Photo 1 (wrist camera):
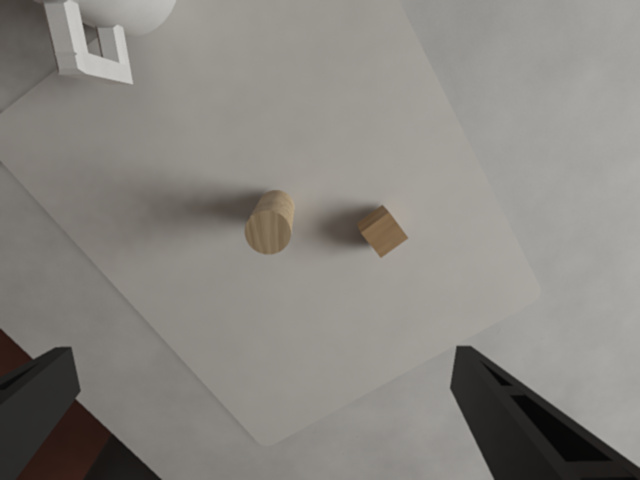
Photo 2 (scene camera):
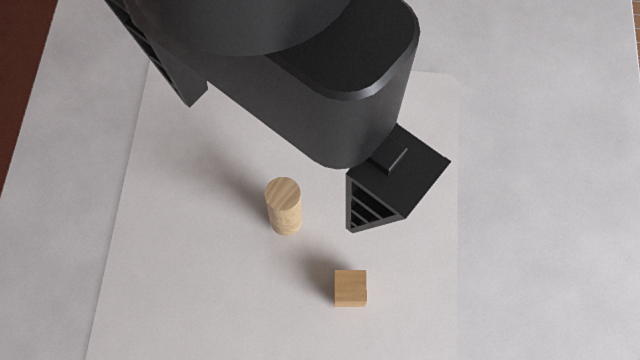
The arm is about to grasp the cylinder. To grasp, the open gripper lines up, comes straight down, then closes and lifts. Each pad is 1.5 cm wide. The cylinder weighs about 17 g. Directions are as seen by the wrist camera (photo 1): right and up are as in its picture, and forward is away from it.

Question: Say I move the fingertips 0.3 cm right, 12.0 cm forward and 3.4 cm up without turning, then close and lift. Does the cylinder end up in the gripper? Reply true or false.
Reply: false

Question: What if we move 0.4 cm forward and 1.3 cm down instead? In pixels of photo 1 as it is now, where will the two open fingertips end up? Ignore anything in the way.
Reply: [85, 410] and [448, 406]

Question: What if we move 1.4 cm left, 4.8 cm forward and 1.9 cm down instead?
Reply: [119, 374] and [377, 372]

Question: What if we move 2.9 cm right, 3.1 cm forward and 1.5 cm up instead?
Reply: [212, 298] and [499, 299]

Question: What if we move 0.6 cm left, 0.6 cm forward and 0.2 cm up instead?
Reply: [71, 355] and [427, 354]
